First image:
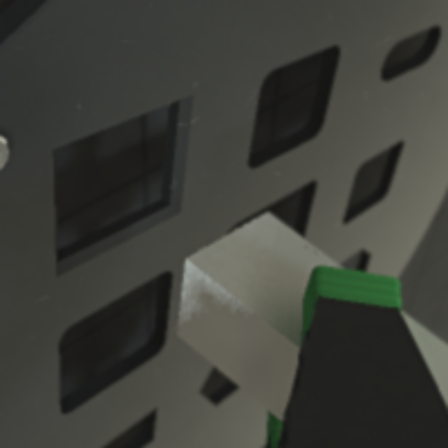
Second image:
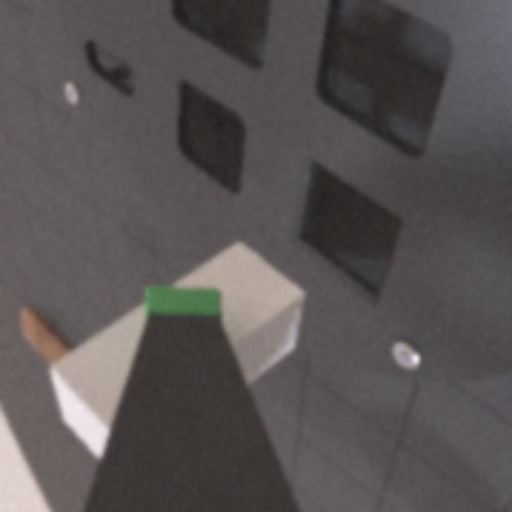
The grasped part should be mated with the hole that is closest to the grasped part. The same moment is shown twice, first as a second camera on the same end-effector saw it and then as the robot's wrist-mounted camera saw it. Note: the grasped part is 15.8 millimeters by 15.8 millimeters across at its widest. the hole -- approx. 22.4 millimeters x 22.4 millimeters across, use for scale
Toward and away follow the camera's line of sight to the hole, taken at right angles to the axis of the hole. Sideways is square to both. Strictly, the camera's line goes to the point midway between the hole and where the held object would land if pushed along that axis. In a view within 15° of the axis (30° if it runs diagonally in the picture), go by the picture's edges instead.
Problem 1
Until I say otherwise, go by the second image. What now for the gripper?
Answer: It's lined up and straight, so slide it straight in.

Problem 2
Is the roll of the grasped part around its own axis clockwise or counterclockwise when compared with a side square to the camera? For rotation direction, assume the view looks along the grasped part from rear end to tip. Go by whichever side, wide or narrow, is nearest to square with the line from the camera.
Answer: Counterclockwise

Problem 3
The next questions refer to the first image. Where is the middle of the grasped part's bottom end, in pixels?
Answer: x=221, y=271

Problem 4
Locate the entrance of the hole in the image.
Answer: x=125, y=185

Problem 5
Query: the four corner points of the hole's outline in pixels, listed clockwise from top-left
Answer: x=62, y=153, x=186, y=104, x=175, y=210, x=63, y=267

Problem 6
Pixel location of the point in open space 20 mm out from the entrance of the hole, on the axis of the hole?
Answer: x=217, y=255

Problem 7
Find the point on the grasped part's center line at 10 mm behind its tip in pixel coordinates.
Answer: x=270, y=310

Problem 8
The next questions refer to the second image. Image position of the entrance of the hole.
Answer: x=340, y=232

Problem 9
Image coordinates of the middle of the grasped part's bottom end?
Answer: x=268, y=295

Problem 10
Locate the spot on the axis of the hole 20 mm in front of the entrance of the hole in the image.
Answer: x=270, y=281

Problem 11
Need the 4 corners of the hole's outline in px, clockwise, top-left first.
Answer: x=307, y=161, x=396, y=222, x=372, y=300, x=294, y=241

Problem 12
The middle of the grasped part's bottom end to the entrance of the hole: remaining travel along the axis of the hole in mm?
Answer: 22.7 mm

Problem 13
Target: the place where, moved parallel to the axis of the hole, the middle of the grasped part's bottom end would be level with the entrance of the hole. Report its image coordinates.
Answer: x=348, y=238

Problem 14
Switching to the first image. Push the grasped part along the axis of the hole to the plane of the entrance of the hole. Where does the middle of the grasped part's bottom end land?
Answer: x=114, y=190
